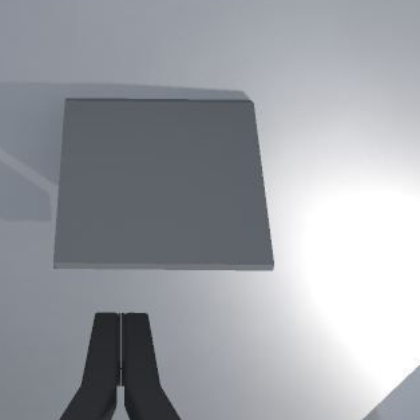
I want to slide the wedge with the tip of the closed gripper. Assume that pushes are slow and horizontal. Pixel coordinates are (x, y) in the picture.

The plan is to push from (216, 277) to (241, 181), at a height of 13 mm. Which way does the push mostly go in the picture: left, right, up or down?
up

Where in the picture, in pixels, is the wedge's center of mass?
(158, 183)

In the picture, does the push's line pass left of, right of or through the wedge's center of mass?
Right of it

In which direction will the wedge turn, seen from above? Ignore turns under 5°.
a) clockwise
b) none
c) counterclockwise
c
